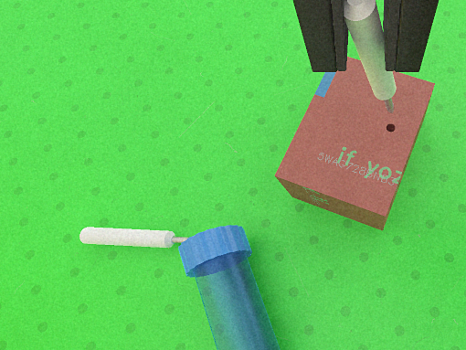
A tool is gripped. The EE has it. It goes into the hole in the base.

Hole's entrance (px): (390, 127)
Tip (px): (392, 113)
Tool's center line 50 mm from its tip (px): (367, 35)
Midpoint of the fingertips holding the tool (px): (365, 47)
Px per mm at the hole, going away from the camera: 2.1
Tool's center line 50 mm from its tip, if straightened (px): (404, 6)
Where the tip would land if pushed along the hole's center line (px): (391, 121)
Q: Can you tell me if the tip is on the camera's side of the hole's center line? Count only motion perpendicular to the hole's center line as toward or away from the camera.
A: No
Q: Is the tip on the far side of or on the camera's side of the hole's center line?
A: Far side
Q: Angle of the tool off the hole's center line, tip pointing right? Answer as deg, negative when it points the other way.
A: 10
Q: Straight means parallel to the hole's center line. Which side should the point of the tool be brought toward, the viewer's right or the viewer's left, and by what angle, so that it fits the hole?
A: The viewer's left, 10°
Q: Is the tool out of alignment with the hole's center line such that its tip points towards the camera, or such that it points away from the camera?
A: Away
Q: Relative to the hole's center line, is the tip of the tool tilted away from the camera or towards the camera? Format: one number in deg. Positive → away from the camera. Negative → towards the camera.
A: 10
